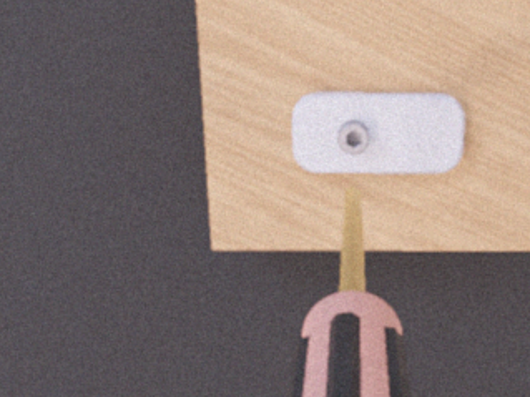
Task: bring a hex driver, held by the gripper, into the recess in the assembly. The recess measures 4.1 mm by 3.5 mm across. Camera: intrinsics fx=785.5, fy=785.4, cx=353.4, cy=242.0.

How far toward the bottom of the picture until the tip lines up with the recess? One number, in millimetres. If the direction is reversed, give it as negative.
-1.0
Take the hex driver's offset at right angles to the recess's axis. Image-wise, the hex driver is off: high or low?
Low
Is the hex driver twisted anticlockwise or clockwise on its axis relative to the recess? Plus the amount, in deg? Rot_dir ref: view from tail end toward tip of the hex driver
Can't tell exactly from this view: probably between 17° clockwise and 11° anticlockwise. A closer look or another angle would help.
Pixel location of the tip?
(352, 194)
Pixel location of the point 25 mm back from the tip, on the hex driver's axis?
(352, 240)
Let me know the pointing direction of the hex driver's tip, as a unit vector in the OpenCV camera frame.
[0.00, -0.35, 0.94]
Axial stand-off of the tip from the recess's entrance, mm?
Unclear when looking along the axis: about 39 to 59 mm. A side view would settle it.
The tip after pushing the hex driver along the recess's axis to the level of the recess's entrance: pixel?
(352, 143)
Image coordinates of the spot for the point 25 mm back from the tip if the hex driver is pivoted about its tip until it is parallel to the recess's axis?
(352, 240)
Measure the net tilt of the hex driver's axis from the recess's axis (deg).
0
